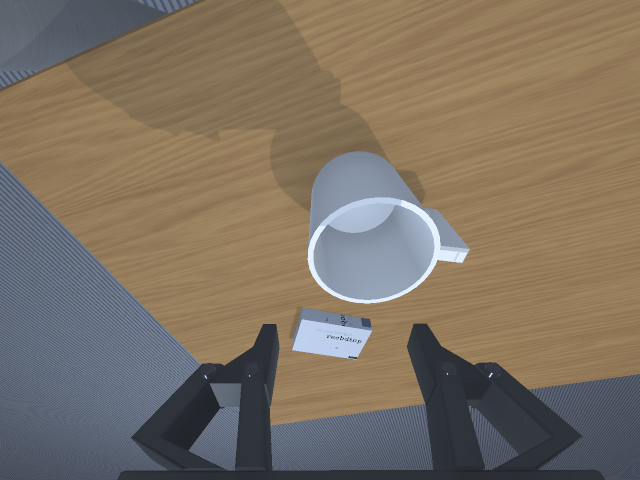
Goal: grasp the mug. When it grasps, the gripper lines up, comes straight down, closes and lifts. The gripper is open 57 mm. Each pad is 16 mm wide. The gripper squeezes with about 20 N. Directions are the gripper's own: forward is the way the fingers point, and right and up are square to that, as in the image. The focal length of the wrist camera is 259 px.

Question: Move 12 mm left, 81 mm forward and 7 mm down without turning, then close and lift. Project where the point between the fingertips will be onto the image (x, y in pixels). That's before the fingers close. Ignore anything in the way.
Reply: (317, 244)

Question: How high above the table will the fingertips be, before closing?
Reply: 71 mm

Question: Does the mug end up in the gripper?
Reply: Yes.

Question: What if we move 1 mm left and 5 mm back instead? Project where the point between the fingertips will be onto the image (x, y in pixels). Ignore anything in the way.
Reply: (342, 345)

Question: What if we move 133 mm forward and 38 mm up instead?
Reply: (333, 159)
